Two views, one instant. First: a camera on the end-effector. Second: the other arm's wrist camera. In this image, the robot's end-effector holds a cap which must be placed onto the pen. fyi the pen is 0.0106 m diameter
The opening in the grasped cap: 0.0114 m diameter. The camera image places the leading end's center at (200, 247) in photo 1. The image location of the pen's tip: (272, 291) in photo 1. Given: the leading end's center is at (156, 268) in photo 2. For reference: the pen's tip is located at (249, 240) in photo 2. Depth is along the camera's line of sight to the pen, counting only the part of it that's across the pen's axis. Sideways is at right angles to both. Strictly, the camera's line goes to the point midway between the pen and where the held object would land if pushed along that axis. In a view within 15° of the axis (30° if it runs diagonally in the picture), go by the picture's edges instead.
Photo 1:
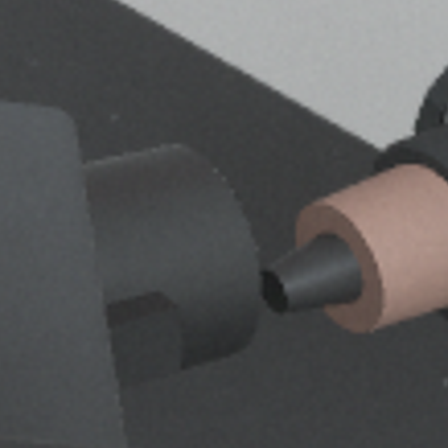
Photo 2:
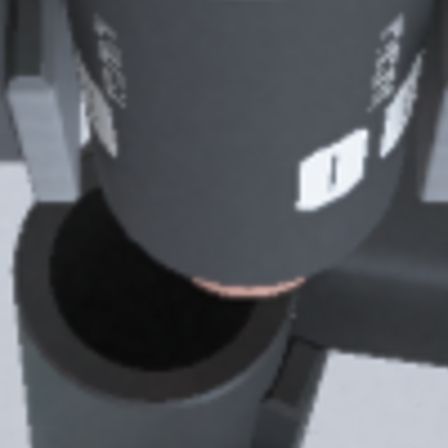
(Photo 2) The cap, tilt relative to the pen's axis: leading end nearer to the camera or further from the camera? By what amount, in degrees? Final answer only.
3 deg further
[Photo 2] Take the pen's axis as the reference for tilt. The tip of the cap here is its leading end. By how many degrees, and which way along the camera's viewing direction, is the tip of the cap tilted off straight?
3° away from the camera
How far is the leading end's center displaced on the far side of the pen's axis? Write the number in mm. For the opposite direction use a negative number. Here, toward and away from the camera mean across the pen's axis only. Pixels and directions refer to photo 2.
0
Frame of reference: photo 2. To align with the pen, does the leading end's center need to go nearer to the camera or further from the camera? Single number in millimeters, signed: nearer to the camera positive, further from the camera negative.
0
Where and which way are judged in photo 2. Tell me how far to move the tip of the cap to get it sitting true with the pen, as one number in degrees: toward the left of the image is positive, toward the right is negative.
3°
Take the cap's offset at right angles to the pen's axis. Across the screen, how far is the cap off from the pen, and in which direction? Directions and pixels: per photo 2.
5 mm to the left
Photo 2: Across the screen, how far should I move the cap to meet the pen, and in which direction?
5 mm to the right
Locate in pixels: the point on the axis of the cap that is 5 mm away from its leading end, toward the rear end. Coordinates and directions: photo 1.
(145, 261)
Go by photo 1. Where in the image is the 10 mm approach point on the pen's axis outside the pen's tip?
(165, 332)
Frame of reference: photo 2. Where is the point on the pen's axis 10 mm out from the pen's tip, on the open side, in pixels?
(249, 290)
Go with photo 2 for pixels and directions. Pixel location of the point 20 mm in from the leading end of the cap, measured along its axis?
(149, 373)
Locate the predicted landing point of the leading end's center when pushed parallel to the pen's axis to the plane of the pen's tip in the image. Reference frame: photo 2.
(153, 251)
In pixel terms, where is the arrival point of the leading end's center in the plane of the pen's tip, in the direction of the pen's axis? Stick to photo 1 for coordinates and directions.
(233, 235)
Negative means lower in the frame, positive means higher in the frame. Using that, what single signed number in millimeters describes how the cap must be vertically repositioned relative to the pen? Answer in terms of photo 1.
-5 mm
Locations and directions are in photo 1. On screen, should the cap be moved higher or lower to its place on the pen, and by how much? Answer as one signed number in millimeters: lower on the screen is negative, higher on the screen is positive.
-5 mm
